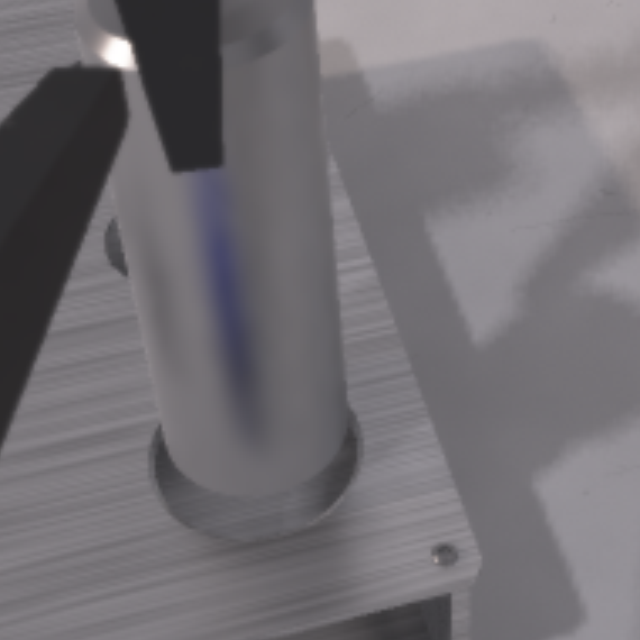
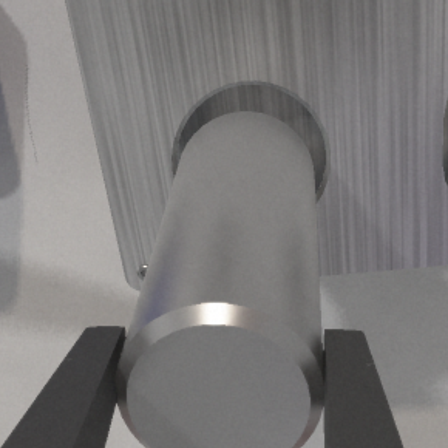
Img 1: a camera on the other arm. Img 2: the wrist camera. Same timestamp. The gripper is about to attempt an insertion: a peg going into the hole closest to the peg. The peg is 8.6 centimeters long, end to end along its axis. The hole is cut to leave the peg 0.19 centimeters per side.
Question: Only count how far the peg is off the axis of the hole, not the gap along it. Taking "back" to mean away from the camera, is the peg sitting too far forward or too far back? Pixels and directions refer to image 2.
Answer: too far back
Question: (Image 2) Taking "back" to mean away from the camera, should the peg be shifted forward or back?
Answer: forward
